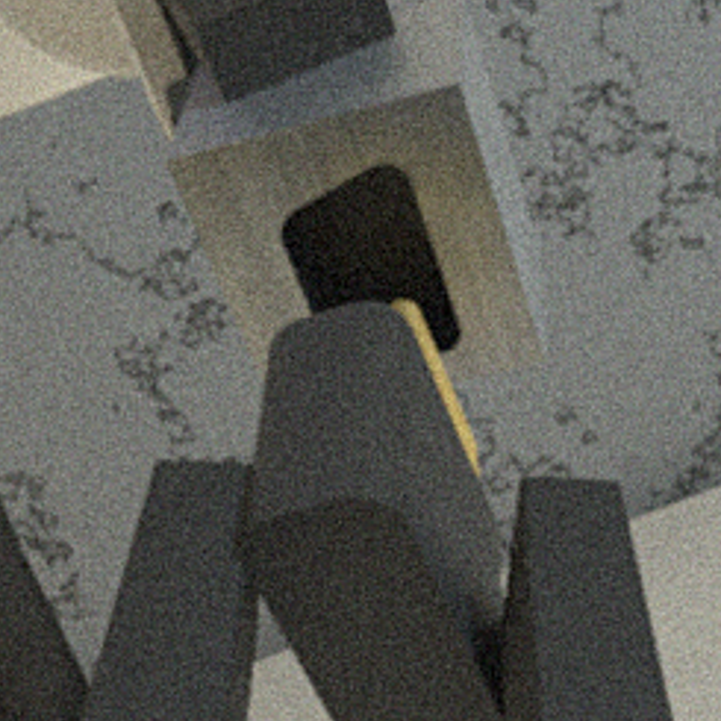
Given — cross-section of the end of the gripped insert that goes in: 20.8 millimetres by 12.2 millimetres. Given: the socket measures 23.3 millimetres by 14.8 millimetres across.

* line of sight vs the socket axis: 31 degrees

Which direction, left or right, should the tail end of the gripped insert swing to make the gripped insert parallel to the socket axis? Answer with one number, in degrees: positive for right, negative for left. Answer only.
-2
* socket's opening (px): [368, 273]

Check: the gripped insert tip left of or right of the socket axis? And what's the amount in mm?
right, 4 mm
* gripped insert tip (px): [390, 390]

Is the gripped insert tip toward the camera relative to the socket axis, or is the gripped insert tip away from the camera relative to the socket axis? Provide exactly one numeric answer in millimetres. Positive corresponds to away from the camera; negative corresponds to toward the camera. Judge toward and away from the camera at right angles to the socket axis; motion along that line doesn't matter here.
+8

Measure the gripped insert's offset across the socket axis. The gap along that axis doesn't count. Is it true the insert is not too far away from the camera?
No
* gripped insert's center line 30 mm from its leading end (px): [383, 597]
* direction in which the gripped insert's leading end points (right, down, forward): [-0.01, -0.61, 0.79]
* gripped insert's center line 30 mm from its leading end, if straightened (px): [373, 590]
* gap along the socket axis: 10 mm

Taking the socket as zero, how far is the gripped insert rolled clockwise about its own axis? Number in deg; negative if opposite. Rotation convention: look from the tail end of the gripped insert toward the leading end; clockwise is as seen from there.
-3
